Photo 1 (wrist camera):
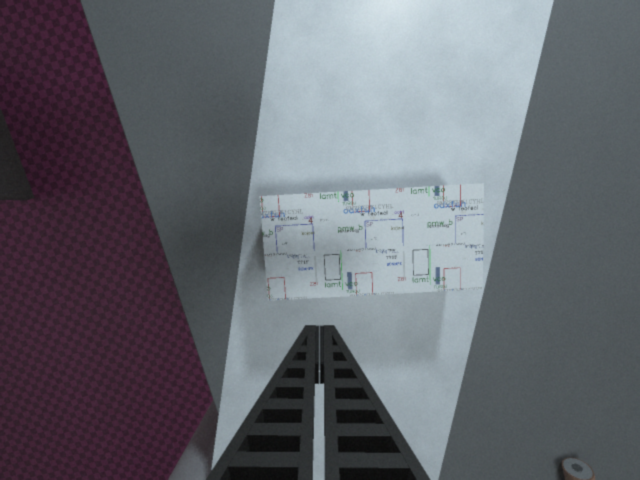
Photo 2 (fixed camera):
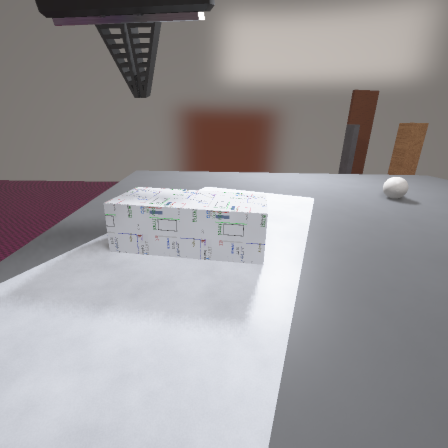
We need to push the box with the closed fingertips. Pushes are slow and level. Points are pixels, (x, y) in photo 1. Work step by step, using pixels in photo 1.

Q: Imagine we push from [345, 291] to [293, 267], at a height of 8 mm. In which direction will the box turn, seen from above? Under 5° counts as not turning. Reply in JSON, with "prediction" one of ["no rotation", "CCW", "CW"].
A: Center of mass: [367, 239]
Looking along the push, its line passes 58 mm left of the center of mass.
Pushing on the left turns it clockwise.
Answer: {"prediction": "CW"}
